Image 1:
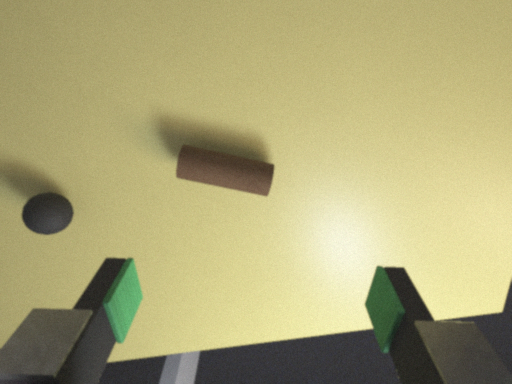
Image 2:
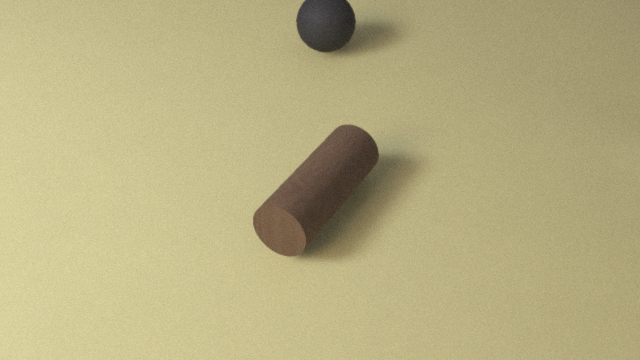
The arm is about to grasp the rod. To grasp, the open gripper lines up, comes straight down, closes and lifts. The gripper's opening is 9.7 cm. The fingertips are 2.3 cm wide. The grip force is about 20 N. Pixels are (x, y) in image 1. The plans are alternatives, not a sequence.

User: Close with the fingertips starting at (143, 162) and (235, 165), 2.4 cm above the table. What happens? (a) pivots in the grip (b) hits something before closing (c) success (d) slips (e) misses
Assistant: b

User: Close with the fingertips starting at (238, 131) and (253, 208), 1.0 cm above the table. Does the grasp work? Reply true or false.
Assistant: true

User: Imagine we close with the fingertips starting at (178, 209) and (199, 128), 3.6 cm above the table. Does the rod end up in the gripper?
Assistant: No.

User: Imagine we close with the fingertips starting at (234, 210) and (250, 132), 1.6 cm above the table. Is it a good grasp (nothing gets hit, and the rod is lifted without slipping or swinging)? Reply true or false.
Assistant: true

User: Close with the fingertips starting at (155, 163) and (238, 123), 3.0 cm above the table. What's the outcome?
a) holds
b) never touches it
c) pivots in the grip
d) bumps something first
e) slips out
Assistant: e

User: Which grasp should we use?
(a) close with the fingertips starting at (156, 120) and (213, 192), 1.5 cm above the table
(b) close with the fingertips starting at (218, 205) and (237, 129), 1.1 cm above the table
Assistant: (b)

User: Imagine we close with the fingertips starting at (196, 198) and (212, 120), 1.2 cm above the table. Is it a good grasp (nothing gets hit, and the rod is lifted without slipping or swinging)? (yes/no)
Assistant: yes

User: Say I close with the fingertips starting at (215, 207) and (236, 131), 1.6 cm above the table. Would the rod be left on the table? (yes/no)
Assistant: no

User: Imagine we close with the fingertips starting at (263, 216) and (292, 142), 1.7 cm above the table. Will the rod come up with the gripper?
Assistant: Yes
